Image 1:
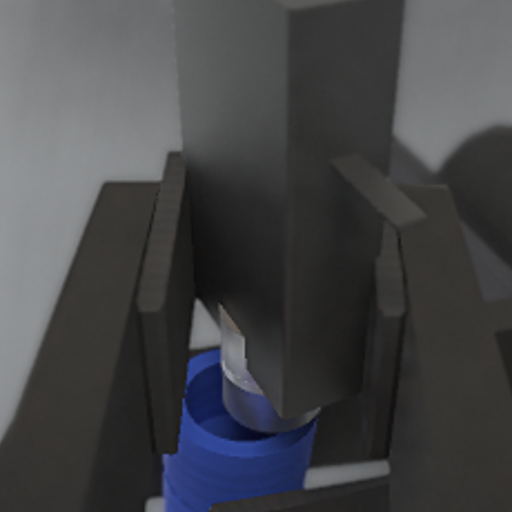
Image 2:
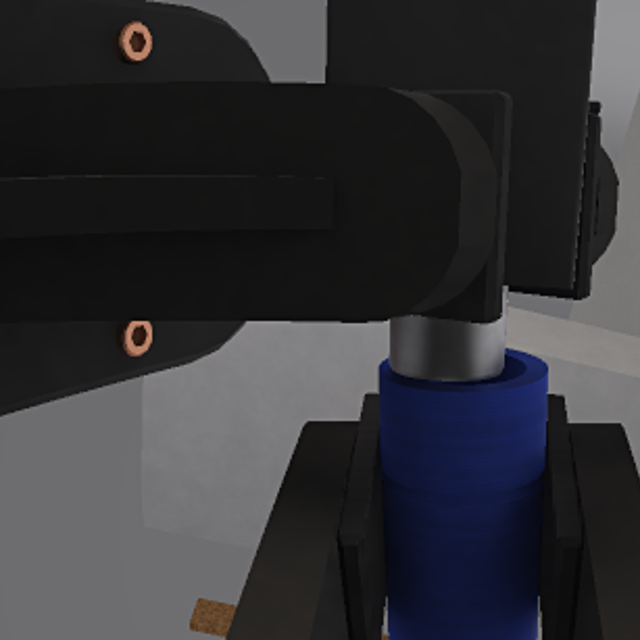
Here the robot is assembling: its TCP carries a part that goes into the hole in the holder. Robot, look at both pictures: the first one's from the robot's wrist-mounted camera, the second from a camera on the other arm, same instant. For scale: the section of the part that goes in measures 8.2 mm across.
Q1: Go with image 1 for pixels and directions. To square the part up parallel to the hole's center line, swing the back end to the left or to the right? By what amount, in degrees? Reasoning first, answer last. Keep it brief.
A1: Tip at [273, 397]
30 mm back along its center line: [275, 58]
If it were straight, that would be at [314, 60]
The difference has a component of 38.7 px to the left
At about 15.81 px/mm, that's 38.7 / 15.81 = 2.4 mm
Its back end leans asin(2.4 / 30) = 5° that way, so its tip points to the right
=> right, 5 deg

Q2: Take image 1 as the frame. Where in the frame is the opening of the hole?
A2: [242, 399]

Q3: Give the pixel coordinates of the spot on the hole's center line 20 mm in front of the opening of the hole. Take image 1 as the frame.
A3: [261, 194]

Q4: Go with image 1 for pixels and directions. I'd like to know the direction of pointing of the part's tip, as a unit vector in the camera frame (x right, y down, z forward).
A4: [0.00, 0.78, 0.63]

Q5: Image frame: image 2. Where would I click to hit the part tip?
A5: [446, 368]

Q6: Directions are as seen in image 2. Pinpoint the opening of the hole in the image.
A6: [463, 366]

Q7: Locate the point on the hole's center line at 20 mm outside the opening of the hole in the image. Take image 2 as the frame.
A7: [464, 92]

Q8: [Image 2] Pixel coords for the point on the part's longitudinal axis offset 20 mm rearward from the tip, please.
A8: [458, 86]

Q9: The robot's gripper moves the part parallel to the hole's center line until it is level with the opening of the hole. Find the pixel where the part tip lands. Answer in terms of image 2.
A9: [446, 375]

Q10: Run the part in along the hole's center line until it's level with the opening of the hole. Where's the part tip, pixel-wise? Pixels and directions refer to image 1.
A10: [272, 402]

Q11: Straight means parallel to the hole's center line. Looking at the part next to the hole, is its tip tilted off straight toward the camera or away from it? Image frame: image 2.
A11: Its tip is tilted off toward the camera.

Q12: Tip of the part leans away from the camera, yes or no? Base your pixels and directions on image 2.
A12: No
